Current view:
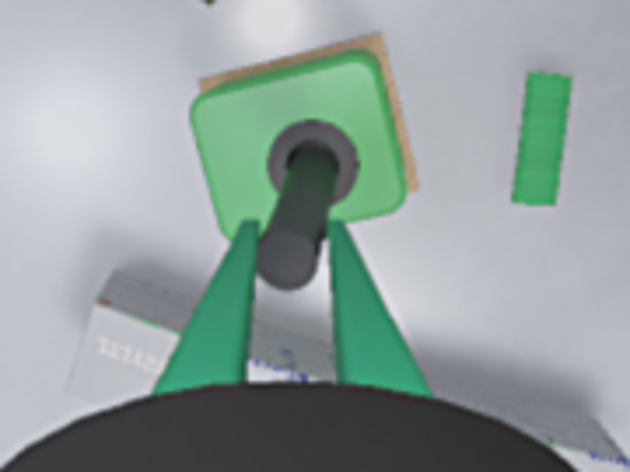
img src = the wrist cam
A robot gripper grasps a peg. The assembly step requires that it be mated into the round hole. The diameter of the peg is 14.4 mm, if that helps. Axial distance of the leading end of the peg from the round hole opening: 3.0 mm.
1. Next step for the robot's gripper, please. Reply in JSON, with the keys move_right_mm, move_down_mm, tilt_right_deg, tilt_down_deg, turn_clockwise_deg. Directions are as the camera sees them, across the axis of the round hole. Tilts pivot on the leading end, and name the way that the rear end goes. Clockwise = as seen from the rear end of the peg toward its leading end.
{"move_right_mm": -0.8, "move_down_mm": -0.7, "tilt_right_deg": 0, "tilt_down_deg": -6, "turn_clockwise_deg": 0}
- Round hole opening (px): (312, 166)
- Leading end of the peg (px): (314, 170)
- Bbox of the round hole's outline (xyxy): [286, 140, 339, 192]
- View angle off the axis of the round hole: 13°
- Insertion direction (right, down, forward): [0.13, -0.09, 0.99]
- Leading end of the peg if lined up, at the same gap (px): (311, 168)
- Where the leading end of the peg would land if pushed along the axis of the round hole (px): (315, 168)
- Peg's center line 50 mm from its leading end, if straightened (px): (294, 216)
